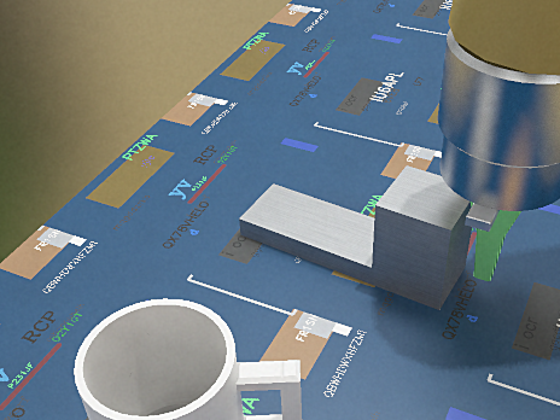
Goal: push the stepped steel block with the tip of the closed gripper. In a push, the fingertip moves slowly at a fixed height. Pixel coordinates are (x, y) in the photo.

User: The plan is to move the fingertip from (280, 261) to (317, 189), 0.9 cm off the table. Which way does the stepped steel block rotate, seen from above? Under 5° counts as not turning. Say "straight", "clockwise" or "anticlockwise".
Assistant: clockwise
